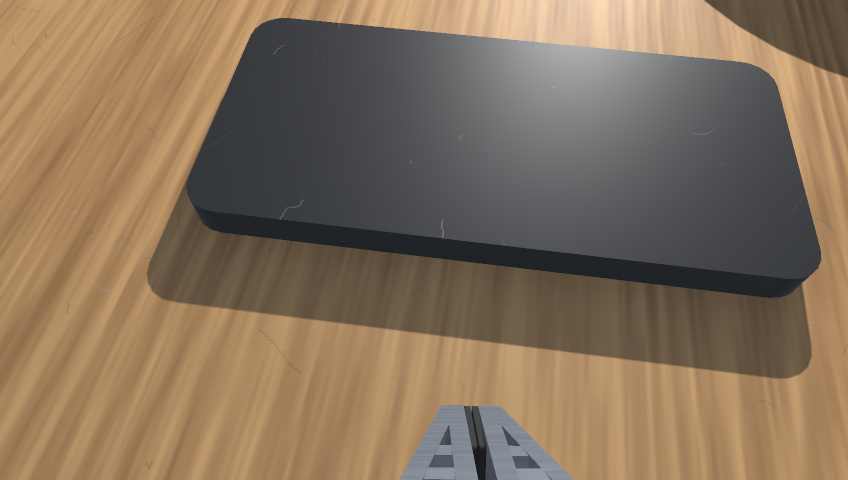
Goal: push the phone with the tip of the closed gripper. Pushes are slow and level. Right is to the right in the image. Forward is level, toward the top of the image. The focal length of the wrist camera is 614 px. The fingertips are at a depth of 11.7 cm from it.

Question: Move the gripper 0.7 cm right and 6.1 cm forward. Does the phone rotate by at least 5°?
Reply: No.

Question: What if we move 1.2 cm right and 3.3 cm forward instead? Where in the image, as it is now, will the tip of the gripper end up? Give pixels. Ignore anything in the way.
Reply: [516, 285]
